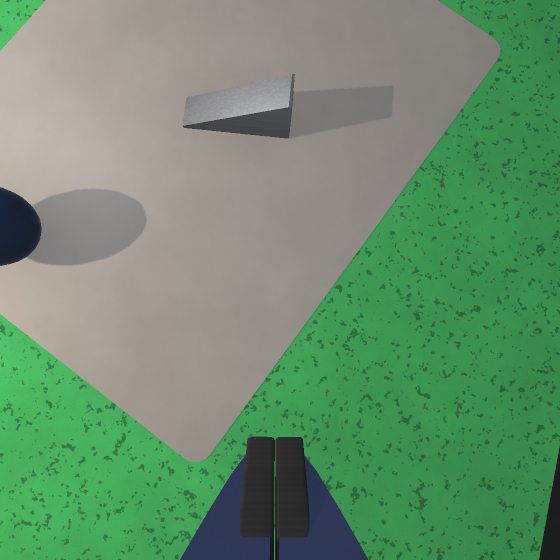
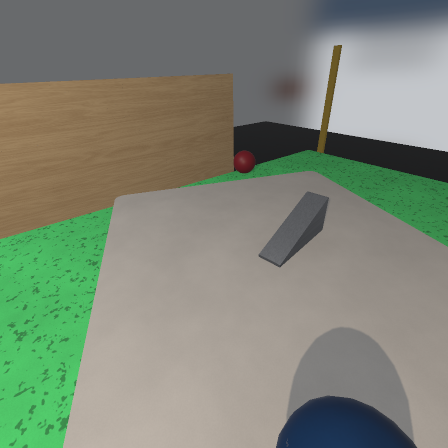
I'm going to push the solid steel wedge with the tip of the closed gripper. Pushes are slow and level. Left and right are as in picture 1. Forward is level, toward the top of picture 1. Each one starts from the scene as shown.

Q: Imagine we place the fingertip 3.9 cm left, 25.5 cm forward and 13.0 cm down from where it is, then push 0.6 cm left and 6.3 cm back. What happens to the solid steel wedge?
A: It slides, and turns counterclockwise by about 55° (seen from above).

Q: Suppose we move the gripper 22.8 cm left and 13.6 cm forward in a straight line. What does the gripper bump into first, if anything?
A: Nothing
